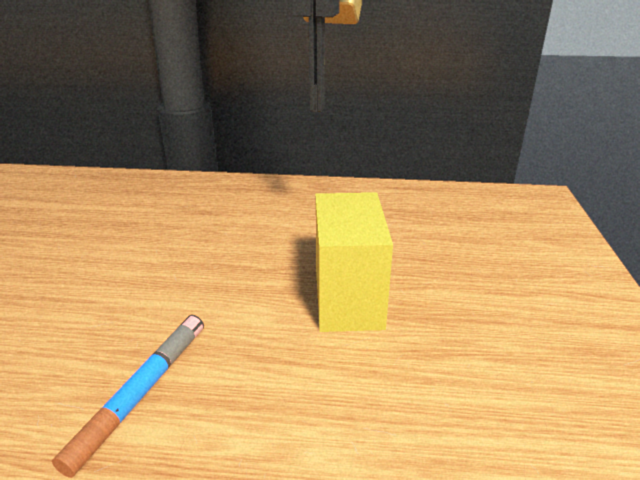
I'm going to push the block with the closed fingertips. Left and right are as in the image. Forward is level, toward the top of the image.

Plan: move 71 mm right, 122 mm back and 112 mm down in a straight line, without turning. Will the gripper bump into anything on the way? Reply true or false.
true
